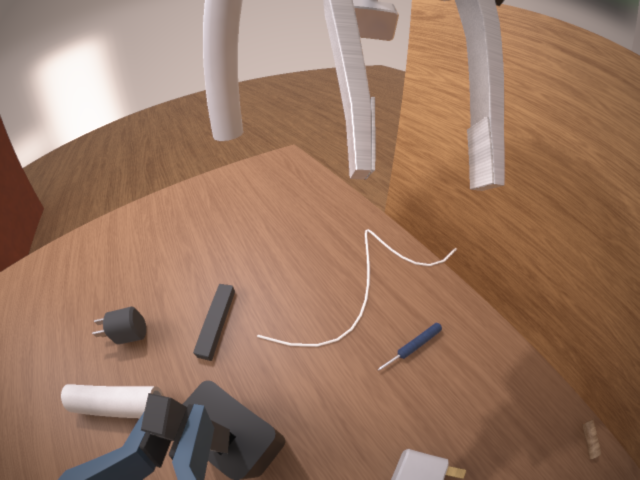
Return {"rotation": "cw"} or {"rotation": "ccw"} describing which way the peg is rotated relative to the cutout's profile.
{"rotation": "ccw"}
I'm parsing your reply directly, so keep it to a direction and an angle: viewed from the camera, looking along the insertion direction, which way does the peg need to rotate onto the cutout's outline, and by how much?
clockwise 33°
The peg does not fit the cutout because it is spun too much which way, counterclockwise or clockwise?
counterclockwise
